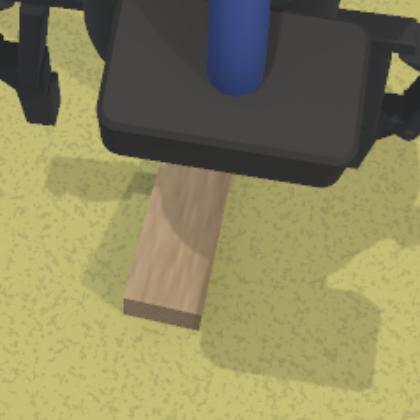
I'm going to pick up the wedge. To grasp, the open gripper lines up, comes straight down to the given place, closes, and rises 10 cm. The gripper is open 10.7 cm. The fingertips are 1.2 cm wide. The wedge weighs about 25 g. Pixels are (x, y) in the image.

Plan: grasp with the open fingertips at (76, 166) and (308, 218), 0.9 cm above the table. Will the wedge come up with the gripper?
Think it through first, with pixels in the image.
Way in: clear.
The fingers overlap it by 0.3 cm from their tips.
Width at the pads: 3.2 cm
Once gripped, the pads press on it head-on.
Weight: about 25 g
Center of mass: (181, 232), 2.0 cm horizontally from the middle of where it's gripped
The pads can hold that.
Answer: Yes.
